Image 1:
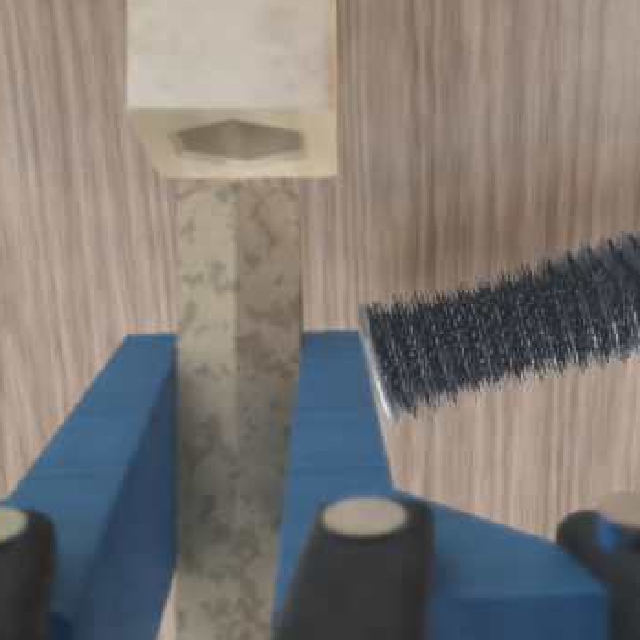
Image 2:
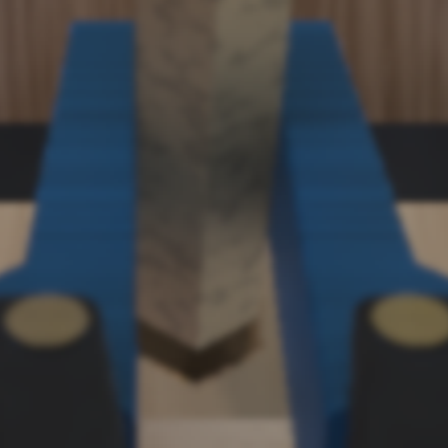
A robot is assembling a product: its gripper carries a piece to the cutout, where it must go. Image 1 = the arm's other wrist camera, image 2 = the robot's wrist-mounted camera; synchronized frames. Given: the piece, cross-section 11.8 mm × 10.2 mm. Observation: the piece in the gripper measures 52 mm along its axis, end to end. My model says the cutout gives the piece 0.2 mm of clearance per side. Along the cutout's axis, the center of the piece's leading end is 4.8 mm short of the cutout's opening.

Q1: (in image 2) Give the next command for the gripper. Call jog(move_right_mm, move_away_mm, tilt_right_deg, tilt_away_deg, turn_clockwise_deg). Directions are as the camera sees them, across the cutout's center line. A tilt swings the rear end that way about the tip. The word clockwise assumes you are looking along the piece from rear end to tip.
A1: jog(0.0, 0.0, 0, 0, 0)
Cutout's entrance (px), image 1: (240,145)
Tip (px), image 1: (240,198)
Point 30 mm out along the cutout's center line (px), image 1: (242,488)
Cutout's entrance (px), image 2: (194,314)
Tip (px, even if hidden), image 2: (196,287)
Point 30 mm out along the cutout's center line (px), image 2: (204,126)
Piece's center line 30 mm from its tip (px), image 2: (206,88)
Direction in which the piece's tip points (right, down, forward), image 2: [0.00, 0.68, 0.73]
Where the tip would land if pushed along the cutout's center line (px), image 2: (194,314)
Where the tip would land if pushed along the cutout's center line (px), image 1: (240,145)
